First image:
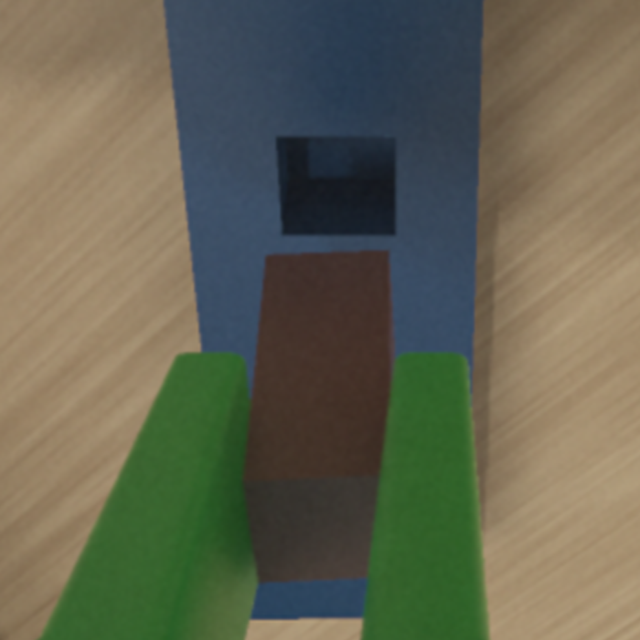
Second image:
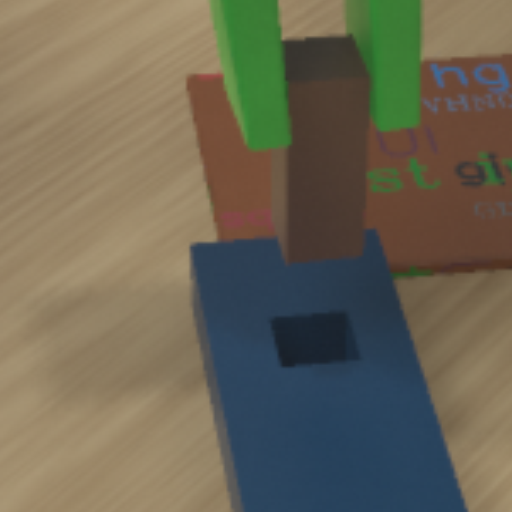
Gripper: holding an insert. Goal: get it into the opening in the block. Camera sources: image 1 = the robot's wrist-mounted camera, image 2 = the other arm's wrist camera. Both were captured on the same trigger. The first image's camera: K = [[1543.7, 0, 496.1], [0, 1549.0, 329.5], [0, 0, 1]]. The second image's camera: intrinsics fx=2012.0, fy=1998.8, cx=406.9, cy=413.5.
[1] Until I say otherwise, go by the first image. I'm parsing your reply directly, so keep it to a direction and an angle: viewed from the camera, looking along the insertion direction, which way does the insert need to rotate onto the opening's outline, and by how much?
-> clockwise 2°
